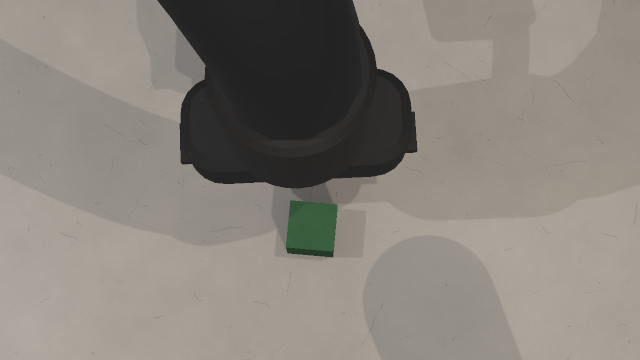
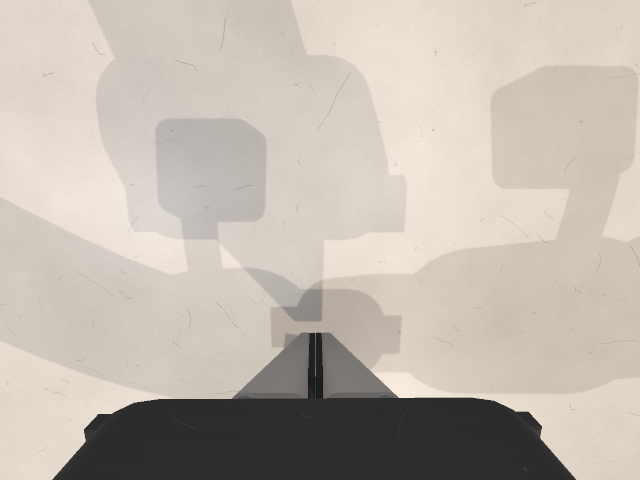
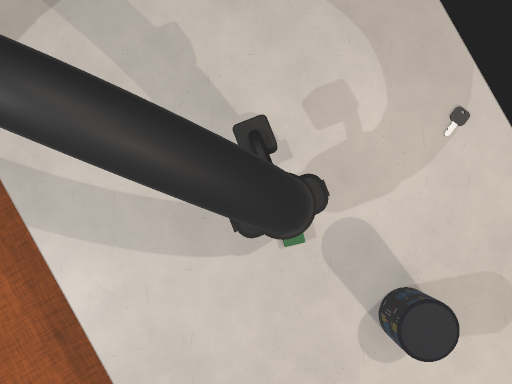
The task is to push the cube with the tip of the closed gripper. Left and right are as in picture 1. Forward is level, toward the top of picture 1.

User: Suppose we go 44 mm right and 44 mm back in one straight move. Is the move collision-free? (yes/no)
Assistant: no
